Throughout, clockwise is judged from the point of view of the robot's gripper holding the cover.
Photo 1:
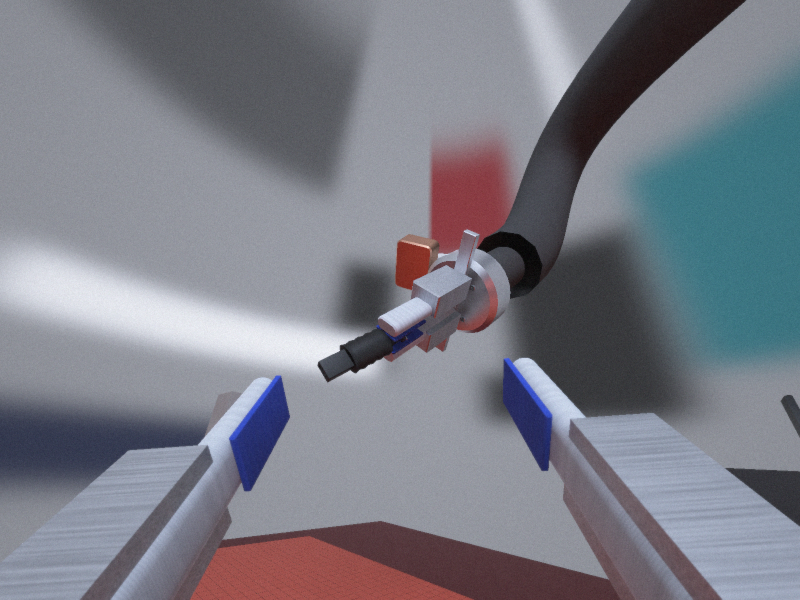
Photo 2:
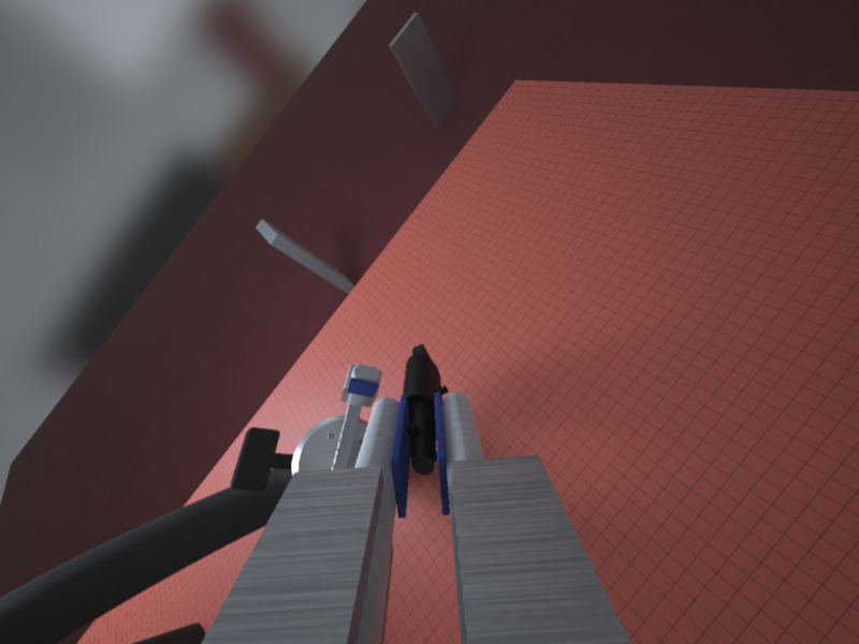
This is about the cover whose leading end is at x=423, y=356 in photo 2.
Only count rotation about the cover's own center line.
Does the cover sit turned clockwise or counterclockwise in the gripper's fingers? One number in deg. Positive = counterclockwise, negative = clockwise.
21

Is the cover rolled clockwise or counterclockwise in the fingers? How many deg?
21° counterclockwise
